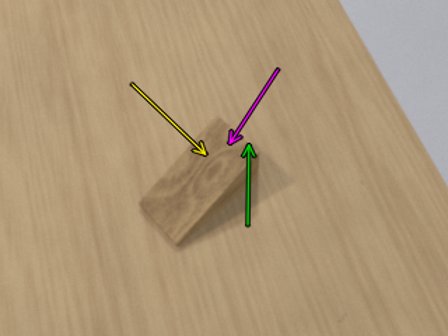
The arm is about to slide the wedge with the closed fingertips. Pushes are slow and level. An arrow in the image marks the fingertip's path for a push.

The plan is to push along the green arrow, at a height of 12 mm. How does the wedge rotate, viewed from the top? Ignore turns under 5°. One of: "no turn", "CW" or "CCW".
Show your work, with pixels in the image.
The push goes from (247, 225) to (248, 145).
In the image, it goes mostly up.
The center of mass is at (208, 175). Projected to the push's height, it's at (208, 169).
The push's line passes right of the center of mass.
Pushing up, right of the center of mass, turns it counterclockwise.
Answer: CCW
